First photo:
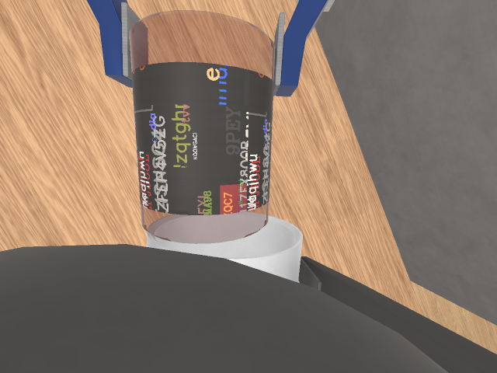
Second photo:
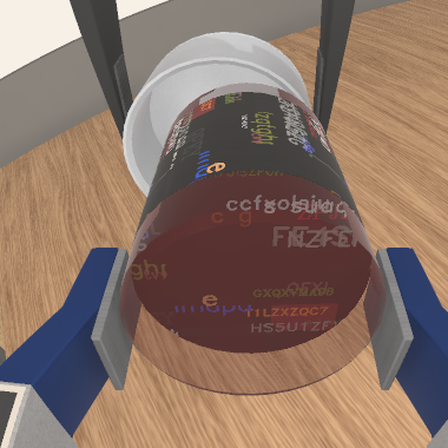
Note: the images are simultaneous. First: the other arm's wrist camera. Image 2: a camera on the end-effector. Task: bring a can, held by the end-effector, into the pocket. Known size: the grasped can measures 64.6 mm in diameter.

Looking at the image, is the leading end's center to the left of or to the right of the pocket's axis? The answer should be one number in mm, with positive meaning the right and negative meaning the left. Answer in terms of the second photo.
11.1
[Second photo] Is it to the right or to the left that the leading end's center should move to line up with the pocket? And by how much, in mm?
Left, 11.1 mm
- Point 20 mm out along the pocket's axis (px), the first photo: [229, 189]
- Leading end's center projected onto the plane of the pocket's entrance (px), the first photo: [207, 224]
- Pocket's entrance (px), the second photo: [219, 151]
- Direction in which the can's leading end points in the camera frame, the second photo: [-0.03, -0.66, 0.75]
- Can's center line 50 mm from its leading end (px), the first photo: [206, 123]
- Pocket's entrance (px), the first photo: [227, 226]
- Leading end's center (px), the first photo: [207, 220]
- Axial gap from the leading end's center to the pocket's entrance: 2.2 mm
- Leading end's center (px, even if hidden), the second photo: [246, 159]
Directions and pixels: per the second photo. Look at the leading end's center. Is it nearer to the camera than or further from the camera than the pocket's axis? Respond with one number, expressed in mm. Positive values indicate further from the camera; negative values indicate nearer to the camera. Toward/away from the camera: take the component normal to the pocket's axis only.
1.2
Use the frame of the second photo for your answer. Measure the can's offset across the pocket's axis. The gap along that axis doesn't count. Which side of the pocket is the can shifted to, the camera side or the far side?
The far side, 1.2 mm.
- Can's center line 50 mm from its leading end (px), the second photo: [249, 235]
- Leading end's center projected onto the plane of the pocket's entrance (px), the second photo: [246, 156]
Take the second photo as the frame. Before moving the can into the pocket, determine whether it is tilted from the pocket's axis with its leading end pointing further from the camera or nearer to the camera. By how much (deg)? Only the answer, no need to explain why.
Further, 3°
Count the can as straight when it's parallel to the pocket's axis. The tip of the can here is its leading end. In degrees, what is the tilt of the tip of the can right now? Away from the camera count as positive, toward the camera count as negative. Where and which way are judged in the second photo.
+3°
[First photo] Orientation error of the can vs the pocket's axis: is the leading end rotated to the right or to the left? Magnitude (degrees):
Right, 3°
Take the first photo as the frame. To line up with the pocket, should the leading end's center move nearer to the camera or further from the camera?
Nearer
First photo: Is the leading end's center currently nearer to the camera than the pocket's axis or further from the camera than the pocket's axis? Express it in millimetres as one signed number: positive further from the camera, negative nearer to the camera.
3.7
